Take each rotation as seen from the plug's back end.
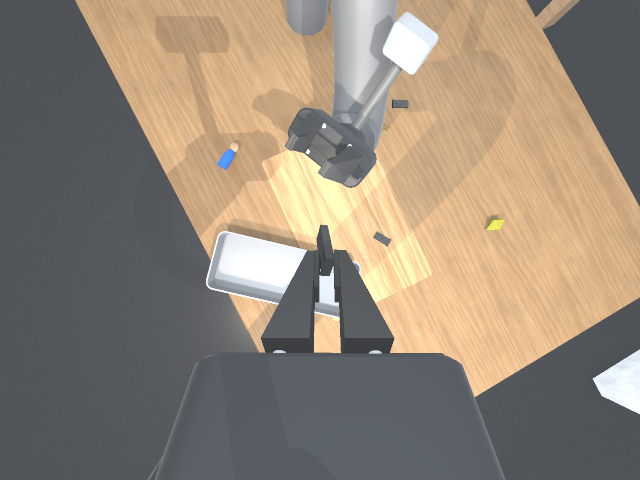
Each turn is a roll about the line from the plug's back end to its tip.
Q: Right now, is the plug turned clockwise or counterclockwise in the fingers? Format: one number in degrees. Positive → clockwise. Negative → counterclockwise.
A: 13.2
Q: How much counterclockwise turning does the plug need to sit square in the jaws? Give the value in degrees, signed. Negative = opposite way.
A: 13.2
